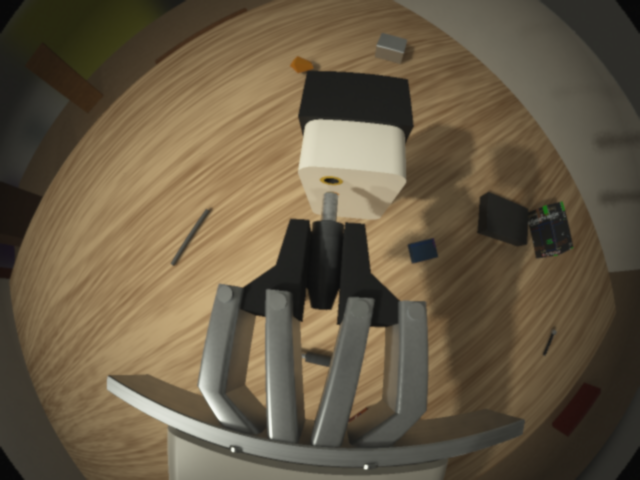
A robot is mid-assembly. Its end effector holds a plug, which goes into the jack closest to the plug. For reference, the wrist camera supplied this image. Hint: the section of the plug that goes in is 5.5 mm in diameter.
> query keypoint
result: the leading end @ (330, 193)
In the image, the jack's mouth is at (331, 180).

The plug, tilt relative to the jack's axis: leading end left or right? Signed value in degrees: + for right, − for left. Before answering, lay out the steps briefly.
Leading end at (330, 193)
30 mm back along its center line: (323, 280)
If it were straight, that would be at (321, 280)
The difference has a component of 1.8 px right
At about 3.03 px/mm, that's 1.8 / 3.03 = 0.6 mm
Its rear end leans asin(0.6 / 30) = 1° that way, so its leading end points left
Answer: -1
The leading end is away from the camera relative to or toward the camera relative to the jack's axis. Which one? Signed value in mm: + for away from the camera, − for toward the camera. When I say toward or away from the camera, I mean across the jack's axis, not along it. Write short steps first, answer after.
Leading end at (330, 193), jack at (331, 180)
Gap along the axis ≈ 6.8 mm
Pushed straight in, it lands at (332, 175)
Its miss has a component of 5.0 px toward the camera
Scale that way ≈ 1.06 px/mm
Offset = 5.0 / 1.06 = 4.7 mm
Answer: -4.7
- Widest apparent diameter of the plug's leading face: 11 px
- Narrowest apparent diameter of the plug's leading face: 4 px
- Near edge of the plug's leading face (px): (330, 191)
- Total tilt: 1°
